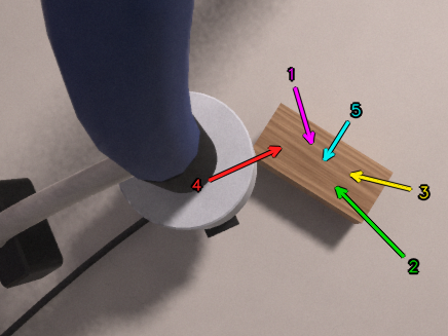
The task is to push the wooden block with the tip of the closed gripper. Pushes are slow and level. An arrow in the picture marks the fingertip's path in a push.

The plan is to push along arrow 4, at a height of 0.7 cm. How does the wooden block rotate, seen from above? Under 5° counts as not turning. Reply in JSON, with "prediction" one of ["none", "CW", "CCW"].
{"prediction": "CW"}

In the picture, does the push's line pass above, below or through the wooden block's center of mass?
Above it

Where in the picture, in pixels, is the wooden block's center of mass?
[319, 165]

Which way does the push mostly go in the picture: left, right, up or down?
right

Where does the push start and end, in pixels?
From [210, 179] to [279, 148]
